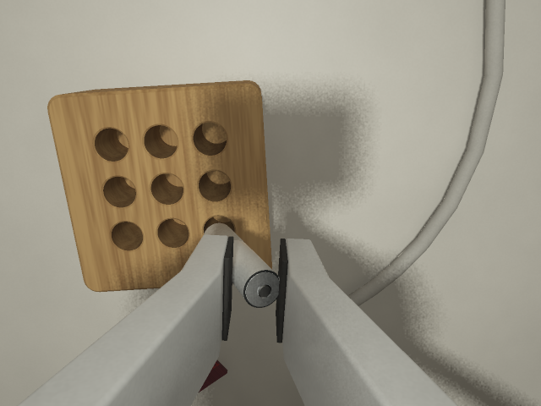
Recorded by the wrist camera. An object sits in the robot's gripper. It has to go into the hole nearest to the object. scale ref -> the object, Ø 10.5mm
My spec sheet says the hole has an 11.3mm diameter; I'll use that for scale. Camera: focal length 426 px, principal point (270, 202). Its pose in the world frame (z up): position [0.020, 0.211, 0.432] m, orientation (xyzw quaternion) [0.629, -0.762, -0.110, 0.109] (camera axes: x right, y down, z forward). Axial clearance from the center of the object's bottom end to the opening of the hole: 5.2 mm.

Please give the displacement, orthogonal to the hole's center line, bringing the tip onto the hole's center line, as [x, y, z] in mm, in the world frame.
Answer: [0.2, 0.0, 0.0]

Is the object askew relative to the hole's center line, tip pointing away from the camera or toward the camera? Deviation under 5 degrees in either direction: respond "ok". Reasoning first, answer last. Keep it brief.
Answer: Tip at (217, 237)
30 mm back along its center line: (245, 269)
If it were straight, that would be at (208, 277)
The difference has a component of 13.1 px toward the camera
At about 3.19 px/mm, that's 13.1 / 3.19 = 4.1 mm
Its back end leans asin(4.1 / 30) = 8° that way, so its tip points away from the camera
=> Away

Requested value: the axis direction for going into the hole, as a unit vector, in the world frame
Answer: [0.00, 0.00, -1.00]

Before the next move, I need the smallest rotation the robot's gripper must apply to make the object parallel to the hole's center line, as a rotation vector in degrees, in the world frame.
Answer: [-21, 1, 0]

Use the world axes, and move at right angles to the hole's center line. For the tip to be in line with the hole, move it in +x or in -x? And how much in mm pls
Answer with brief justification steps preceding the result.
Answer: Move right ≈ -0.1 mm, along [-0.43, -0.91, 0.00]
Move away from the camera ≈ -0.2 mm, along [-0.91, 0.43, 0.00]
x: -0.1 × -0.43 + -0.2 × -0.91 = 0.2 mm
=> 0.2 mm +x
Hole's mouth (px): (218, 231)
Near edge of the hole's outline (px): (222, 216)
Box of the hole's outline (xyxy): [203, 216, 234, 245]
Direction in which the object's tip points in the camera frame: [-0.38, -0.23, 0.90]
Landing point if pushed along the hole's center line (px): (219, 231)
